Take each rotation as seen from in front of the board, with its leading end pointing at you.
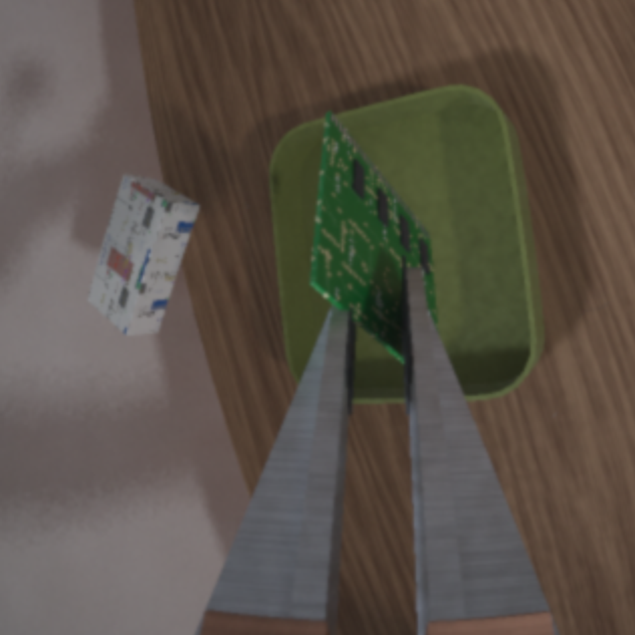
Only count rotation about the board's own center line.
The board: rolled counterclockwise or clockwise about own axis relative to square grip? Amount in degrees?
30° clockwise
